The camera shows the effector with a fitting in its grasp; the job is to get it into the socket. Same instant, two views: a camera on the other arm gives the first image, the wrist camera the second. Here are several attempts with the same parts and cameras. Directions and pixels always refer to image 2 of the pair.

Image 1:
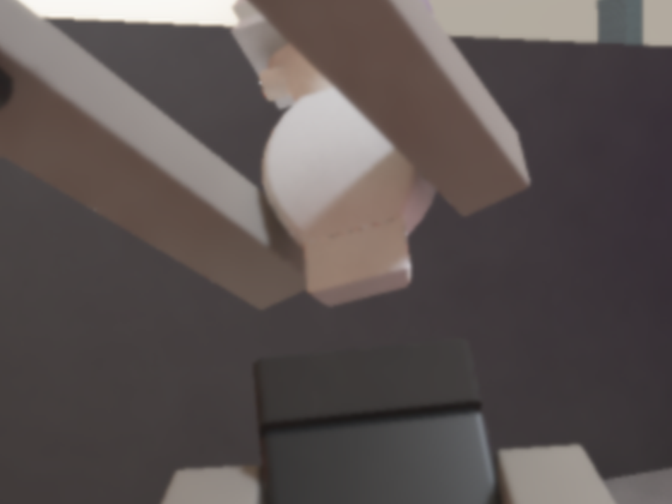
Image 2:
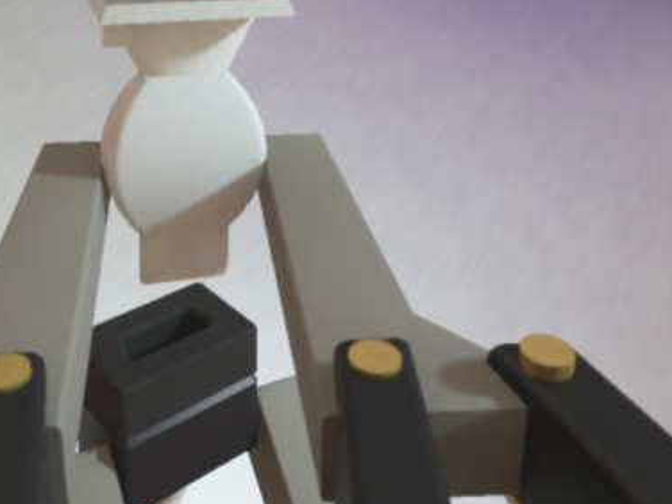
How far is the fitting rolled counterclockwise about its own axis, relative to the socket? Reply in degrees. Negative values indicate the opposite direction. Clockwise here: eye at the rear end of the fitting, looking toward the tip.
-21
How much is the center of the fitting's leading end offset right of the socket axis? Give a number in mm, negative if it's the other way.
3
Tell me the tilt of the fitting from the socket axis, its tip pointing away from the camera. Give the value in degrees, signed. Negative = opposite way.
-2

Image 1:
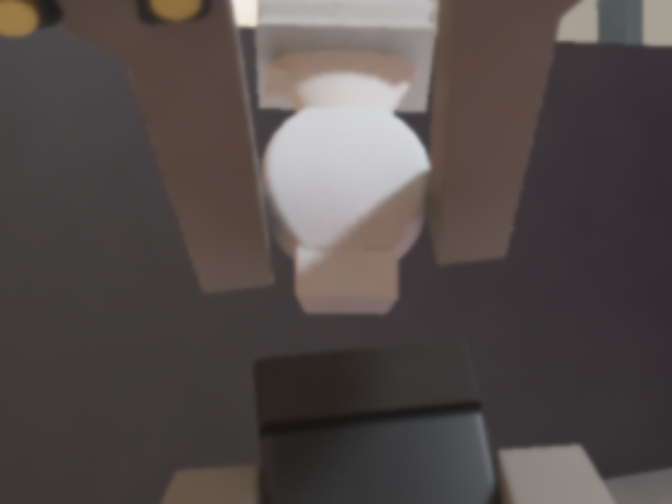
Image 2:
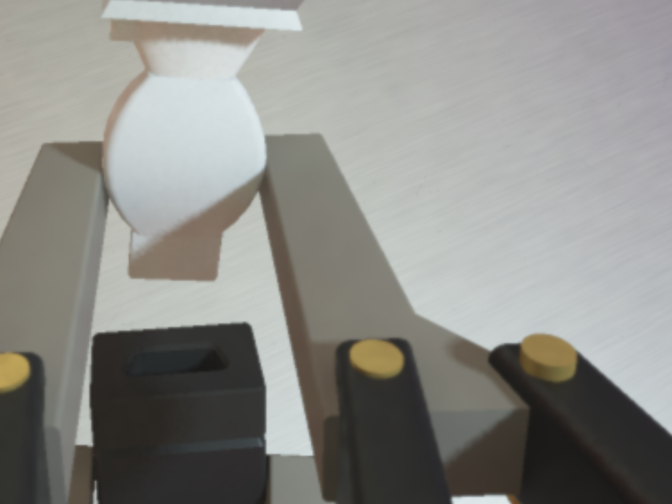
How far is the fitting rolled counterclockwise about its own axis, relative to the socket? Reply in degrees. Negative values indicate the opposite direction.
0
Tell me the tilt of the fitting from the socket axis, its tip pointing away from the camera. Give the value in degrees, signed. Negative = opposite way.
0

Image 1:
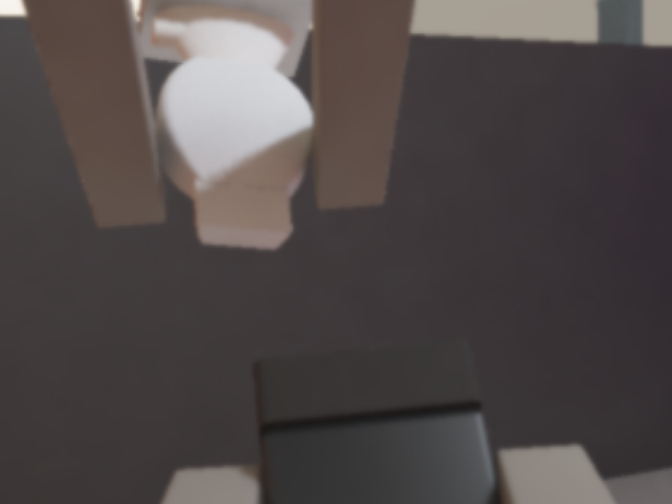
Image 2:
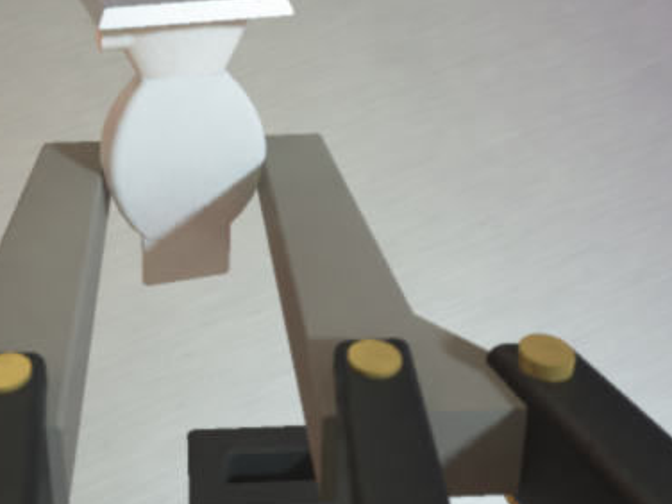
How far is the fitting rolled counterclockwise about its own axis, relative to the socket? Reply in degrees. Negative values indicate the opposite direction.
14
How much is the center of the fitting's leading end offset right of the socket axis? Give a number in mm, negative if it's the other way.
-12
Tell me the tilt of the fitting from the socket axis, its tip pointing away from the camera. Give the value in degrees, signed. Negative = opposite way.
-1
